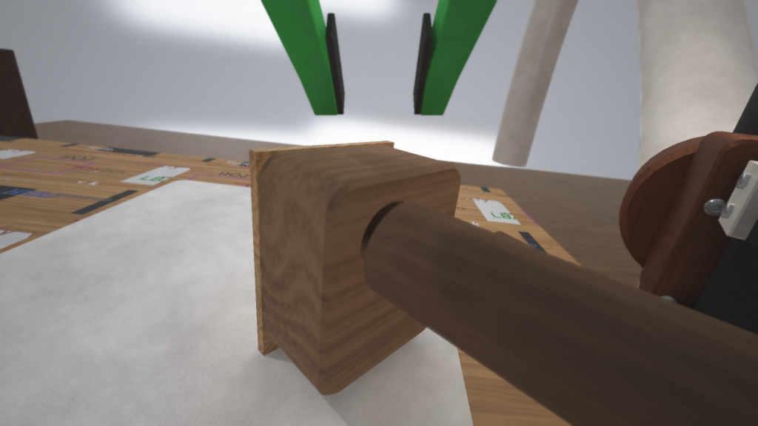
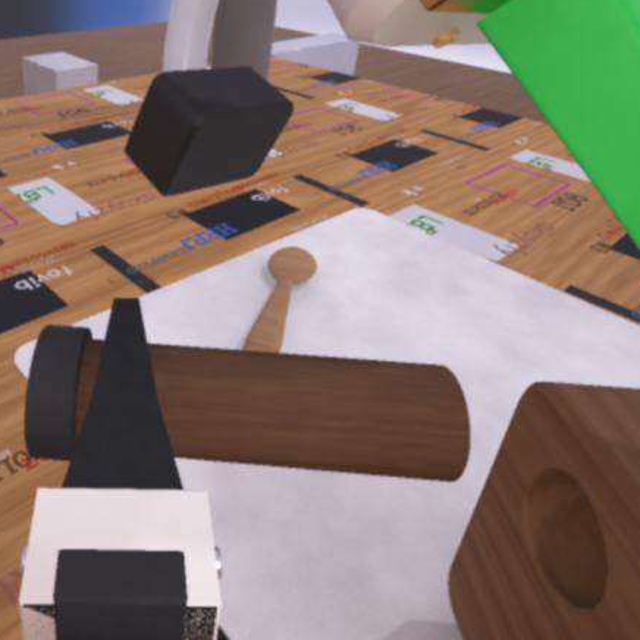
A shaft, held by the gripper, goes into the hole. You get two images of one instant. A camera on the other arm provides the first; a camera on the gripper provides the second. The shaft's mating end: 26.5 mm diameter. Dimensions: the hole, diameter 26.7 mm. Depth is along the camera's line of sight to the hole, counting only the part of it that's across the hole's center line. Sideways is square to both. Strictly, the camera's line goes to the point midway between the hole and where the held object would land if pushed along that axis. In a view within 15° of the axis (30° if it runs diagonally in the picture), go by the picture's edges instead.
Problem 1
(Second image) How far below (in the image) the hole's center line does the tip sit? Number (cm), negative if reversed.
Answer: -2.17

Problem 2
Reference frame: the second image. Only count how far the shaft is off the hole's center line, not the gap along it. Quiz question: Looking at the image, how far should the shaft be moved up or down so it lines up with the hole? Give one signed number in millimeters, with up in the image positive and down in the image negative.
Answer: -21.7 mm

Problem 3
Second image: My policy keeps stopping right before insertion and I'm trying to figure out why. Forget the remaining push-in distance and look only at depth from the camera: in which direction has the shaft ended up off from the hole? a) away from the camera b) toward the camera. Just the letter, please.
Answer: a

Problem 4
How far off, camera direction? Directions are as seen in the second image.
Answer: 4.9 mm too far from the camera.
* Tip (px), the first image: (399, 248)
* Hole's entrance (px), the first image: (389, 238)
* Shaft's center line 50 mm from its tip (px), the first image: (612, 359)
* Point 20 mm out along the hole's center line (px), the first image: (434, 261)
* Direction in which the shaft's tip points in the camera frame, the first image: [-0.71, -0.32, 0.63]
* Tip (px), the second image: (443, 421)
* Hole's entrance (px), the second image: (559, 534)
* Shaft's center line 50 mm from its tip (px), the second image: (234, 404)
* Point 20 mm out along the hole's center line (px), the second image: (464, 525)
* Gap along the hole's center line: 2.00 cm
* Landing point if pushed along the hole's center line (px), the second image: (529, 428)
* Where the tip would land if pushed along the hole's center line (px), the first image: (350, 222)

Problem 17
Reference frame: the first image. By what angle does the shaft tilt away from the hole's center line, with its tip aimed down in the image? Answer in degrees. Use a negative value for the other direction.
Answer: 0
